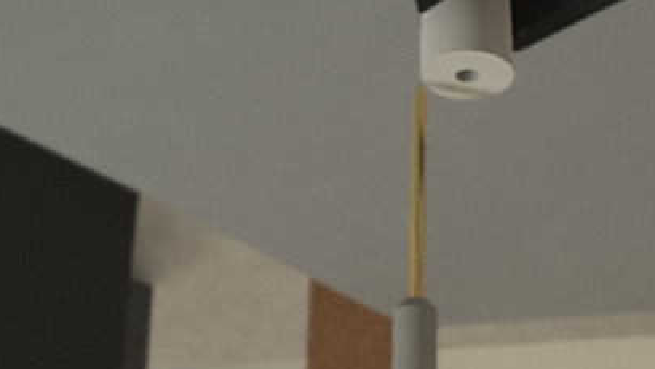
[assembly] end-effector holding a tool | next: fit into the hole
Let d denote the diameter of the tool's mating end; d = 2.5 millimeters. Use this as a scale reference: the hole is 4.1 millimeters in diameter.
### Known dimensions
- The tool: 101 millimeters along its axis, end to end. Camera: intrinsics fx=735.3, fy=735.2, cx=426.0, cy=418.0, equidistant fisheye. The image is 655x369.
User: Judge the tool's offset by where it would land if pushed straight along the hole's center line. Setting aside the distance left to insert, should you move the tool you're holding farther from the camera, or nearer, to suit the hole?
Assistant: Nearer
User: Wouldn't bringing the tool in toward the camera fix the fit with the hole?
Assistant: Yes
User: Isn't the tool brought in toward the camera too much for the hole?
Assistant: No
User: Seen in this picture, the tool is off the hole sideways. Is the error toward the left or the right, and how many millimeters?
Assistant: Toward the left, 7.9 mm
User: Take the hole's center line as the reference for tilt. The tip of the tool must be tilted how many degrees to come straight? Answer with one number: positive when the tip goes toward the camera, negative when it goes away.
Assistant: -2.2°
